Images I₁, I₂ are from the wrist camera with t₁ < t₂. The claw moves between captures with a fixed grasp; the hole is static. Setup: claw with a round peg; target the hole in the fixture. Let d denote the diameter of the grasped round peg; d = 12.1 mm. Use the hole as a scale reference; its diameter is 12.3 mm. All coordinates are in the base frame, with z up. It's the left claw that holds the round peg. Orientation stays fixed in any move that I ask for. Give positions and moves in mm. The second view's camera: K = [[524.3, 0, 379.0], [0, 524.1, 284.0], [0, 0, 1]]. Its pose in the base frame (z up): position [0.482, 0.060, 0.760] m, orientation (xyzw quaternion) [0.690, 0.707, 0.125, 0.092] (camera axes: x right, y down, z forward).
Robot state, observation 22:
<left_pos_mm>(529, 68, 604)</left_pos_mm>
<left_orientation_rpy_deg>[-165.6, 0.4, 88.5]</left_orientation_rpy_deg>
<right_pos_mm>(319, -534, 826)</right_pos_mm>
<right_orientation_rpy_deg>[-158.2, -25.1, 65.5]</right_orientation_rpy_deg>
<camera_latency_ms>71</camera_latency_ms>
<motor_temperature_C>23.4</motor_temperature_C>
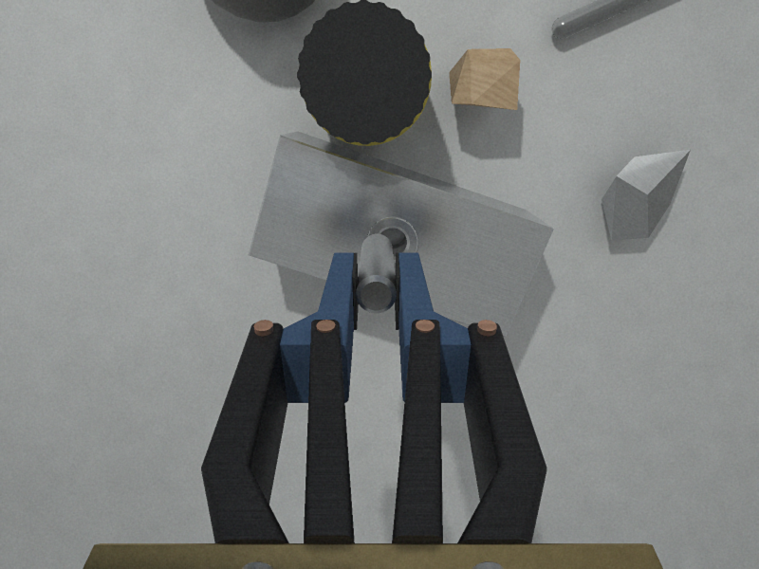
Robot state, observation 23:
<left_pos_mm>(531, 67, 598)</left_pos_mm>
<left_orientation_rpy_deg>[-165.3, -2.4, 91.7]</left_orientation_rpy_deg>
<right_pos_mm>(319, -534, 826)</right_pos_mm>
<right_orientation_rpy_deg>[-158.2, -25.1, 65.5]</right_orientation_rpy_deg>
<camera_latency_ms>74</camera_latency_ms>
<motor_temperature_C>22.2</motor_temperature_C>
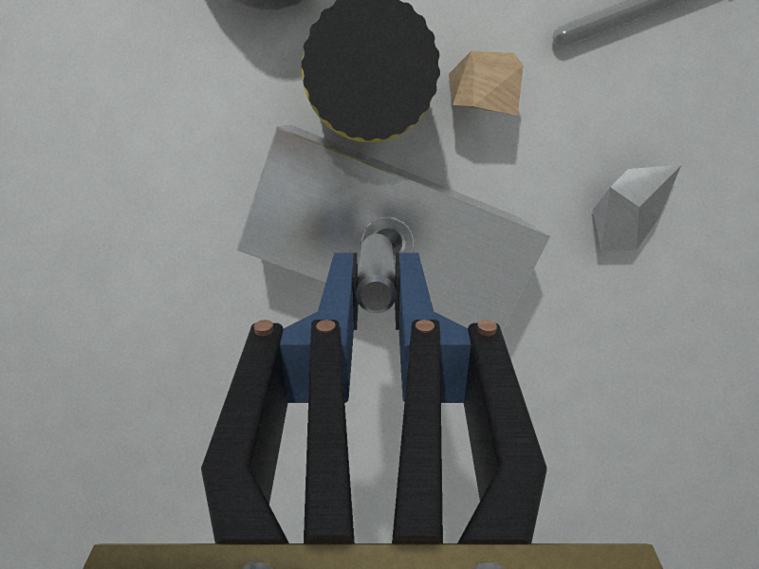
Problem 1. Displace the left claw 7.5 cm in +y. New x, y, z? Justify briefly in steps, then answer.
Now at (531, 67, 598)
Move by (0, 75, 0)
x: 531 + 0 = 531
y: 67 + 75 = 142
z: 598 + 0 = 598
So: (531, 142, 598)
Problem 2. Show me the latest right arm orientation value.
[-158.2, -25.1, 65.5]
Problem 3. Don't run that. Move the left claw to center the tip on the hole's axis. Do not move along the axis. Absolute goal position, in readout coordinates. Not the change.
(531, 72, 598)
